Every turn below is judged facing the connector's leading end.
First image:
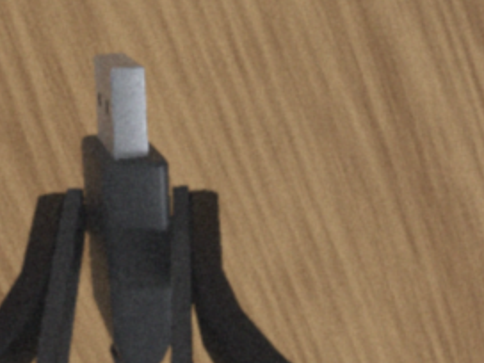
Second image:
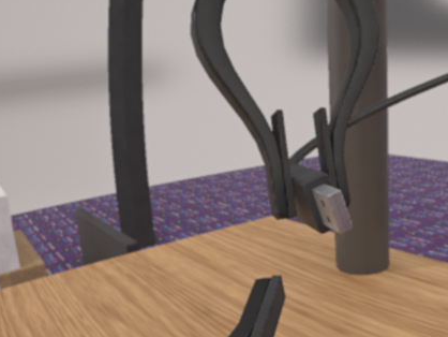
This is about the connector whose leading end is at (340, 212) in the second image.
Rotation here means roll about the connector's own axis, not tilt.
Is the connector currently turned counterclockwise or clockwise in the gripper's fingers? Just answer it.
Counterclockwise
